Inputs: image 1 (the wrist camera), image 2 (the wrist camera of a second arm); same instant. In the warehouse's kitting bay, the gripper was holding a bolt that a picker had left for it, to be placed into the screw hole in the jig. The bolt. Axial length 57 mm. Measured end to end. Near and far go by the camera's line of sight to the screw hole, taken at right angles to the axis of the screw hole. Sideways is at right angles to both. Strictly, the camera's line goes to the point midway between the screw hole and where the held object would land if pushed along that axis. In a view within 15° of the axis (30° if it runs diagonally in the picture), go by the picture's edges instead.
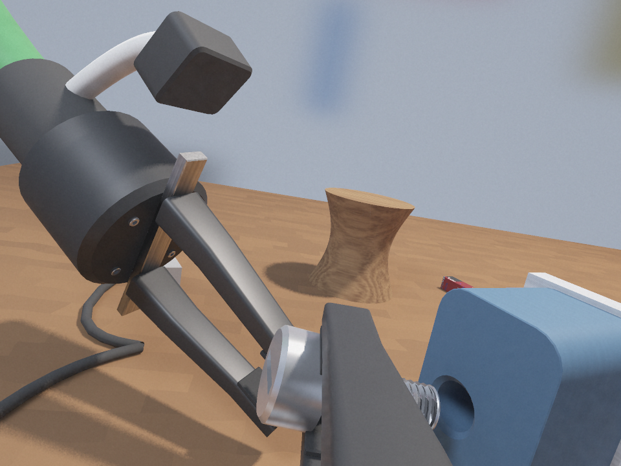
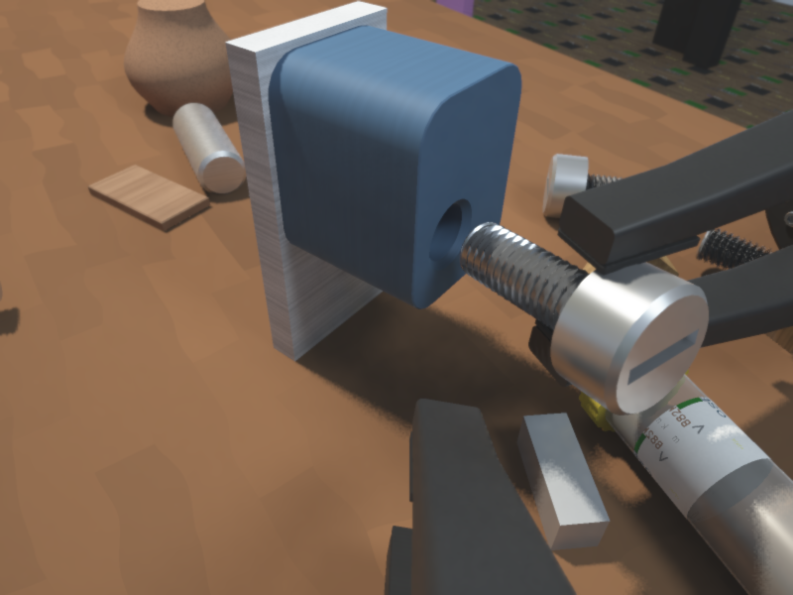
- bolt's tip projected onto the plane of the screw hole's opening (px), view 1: [449, 405]
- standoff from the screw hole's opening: 9.9 mm
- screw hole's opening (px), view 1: [450, 406]
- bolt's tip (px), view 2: [481, 248]
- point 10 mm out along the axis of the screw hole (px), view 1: [429, 410]
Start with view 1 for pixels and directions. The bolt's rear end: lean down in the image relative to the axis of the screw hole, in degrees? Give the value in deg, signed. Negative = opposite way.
-20
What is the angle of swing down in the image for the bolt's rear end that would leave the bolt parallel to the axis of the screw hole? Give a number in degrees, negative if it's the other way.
20
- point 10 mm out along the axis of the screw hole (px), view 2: [482, 248]
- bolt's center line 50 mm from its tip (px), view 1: [289, 375]
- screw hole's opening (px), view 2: [451, 235]
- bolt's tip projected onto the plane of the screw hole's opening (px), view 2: [450, 235]
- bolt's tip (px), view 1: [428, 409]
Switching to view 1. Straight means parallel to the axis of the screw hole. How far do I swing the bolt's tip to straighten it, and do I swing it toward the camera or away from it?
9°, away from the camera
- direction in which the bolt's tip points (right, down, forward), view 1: [0.94, 0.29, 0.18]
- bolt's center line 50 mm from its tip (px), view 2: [635, 339]
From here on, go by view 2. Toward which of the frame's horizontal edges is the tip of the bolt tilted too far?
Toward the top edge
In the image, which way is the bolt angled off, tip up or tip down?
Tip up
